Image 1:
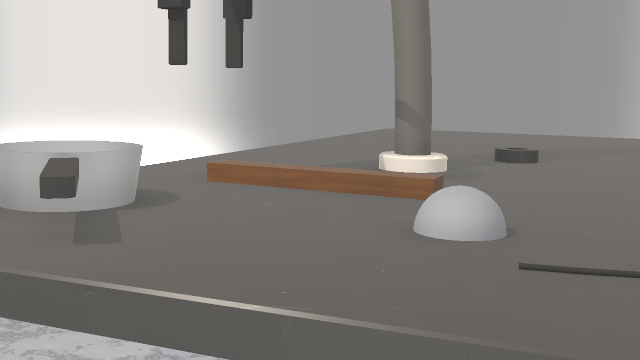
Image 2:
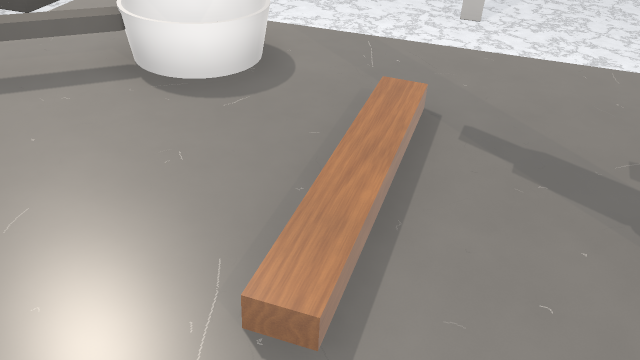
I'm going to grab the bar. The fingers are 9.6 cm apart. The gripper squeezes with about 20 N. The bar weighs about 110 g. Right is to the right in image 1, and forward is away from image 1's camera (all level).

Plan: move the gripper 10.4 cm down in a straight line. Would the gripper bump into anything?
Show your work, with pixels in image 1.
Path of the gripper's tip: (207, 66) to (207, 158)
Height above the table: 12.6 cm to 2.2 cm
Nothing is in the way.
Answer: No
